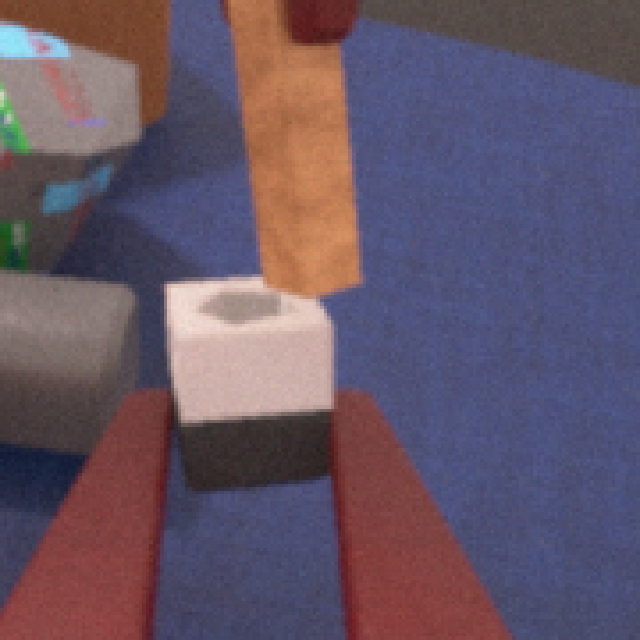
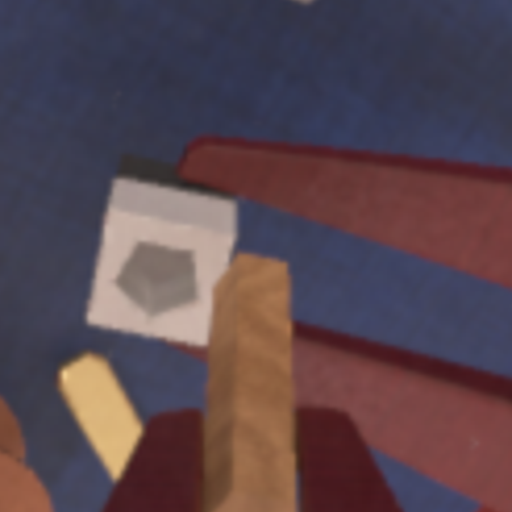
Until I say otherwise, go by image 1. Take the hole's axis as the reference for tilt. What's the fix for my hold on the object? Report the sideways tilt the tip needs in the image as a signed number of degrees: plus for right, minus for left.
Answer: -6°
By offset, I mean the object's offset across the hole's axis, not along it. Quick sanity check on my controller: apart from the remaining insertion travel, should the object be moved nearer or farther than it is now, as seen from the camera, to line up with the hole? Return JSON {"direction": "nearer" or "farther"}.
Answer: {"direction": "farther"}
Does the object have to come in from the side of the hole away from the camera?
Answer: No
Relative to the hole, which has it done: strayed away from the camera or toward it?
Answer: toward
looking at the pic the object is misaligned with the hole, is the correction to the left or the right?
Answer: to the left
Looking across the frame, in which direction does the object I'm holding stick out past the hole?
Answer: To the right.
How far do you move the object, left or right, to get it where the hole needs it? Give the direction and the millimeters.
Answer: 8.6 mm left
